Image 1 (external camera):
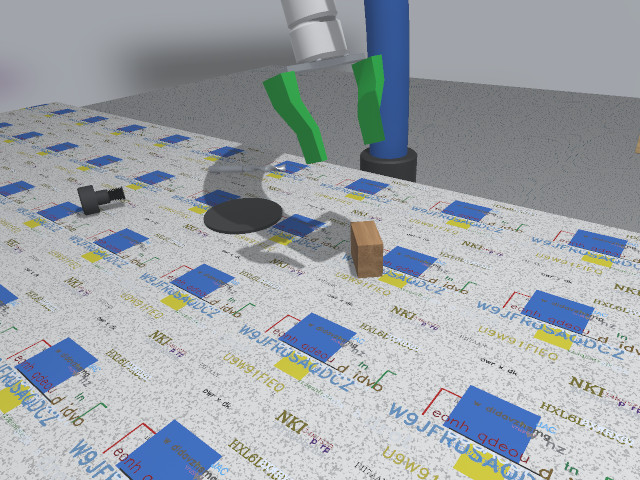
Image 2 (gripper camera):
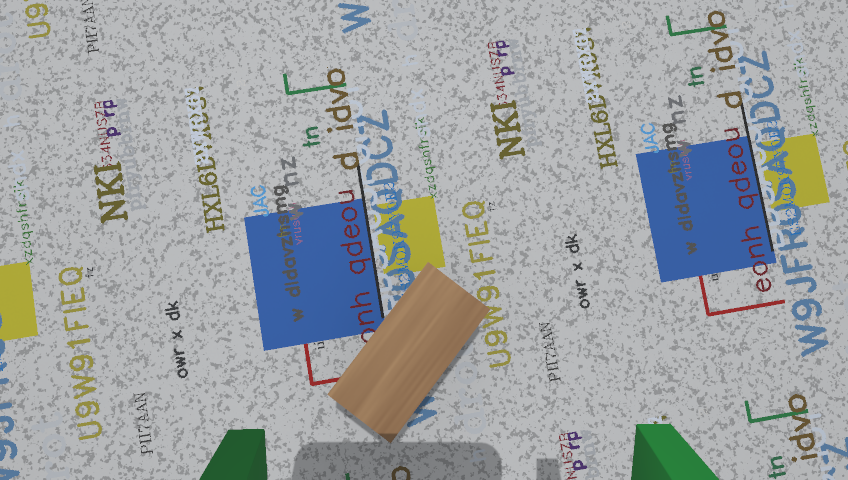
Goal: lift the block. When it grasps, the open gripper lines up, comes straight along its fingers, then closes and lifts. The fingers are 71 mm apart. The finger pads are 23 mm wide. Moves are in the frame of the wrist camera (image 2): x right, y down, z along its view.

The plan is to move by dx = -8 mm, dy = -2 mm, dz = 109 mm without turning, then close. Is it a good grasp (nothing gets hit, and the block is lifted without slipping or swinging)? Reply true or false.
true
